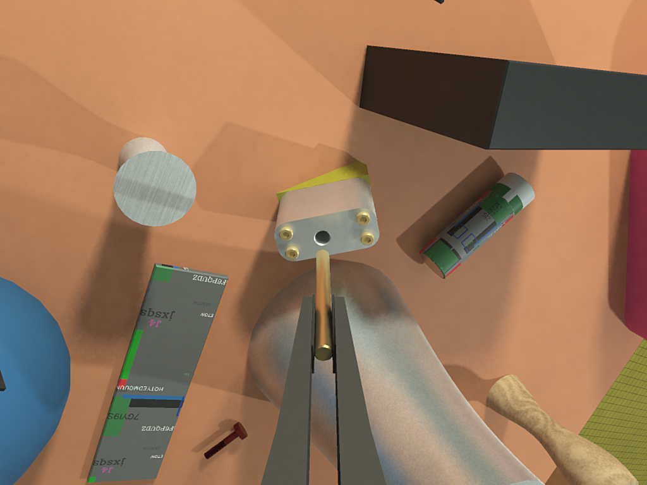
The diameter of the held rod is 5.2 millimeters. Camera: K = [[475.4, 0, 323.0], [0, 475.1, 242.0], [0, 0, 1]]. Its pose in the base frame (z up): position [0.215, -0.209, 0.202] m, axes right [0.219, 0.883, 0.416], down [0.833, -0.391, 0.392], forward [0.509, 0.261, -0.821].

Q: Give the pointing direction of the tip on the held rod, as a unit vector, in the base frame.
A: [0.16, 0.38, -0.91]
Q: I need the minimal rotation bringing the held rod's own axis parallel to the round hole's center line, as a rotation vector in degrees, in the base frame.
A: [2, 8, 4]
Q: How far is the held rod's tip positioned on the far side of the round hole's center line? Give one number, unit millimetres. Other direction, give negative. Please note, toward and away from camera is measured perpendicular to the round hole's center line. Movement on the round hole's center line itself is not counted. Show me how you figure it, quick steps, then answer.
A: Tip at x=322, y=255, round hole at x=322, y=238
Gap along the axis ≈ 14.8 mm
Pushed straight in, it lands at x=322, y=236
Its miss has a component of 1.7 px closer to the camera
Scale that way ≈ 2.03 px/mm
Offset = 1.7 / 2.03 = 0.8 mm
Answer: -0.8
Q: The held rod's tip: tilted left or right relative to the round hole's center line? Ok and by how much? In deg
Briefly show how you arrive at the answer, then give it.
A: Tip at x=322, y=255
50 mm back along its center line: x=323, y=322
If it were straight, that would be at x=322, y=344
The difference has a component of 0.9 px right
At about 3.3 px/mm, that's 0.9 / 3.3 = 0.3 mm
Its back end leans asin(0.3 / 50) = 0° that way
Answer: 0°
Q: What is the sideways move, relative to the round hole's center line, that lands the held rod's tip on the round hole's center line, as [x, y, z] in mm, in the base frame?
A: [0.8, -0.2, -0.1]
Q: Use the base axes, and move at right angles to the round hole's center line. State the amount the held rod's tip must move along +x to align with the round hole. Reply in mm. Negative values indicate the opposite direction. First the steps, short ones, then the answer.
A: Move right ≈ -0.1 mm, along [0.22, 0.88, 0.42]
Move farther from the camera ≈ 0.8 mm, along [0.98, -0.20, -0.09]
x: -0.1 × 0.22 + 0.8 × 0.98 = 0.8 mm
Answer: 0.8
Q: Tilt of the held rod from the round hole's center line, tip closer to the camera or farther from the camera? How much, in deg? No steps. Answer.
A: farther, 9°
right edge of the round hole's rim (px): x=330, y=238
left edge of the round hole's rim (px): x=314, y=237
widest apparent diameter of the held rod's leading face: 13 px
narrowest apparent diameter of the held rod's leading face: 12 px
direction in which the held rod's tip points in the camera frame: [-0.01, -0.37, 0.93]
